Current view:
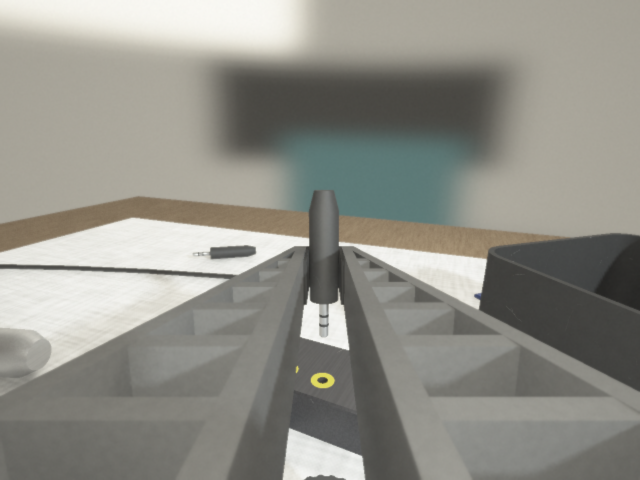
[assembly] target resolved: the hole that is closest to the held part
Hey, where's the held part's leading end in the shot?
(323, 336)
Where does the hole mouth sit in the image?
(322, 380)
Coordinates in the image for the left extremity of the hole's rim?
(317, 380)
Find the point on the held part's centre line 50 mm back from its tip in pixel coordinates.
(323, 197)
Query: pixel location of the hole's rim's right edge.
(328, 380)
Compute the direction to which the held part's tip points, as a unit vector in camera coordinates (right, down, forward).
[0.00, 0.98, 0.20]
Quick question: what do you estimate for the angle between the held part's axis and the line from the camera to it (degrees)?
65 deg
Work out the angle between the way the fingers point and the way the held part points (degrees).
90 deg
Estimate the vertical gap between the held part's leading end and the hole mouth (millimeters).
19 mm
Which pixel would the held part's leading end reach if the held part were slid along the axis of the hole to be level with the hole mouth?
(322, 380)
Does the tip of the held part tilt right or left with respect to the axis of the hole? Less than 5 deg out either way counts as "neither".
neither
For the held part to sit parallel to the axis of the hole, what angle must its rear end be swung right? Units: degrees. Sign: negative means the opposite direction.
2
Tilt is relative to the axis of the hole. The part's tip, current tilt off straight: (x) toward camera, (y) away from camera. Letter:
x
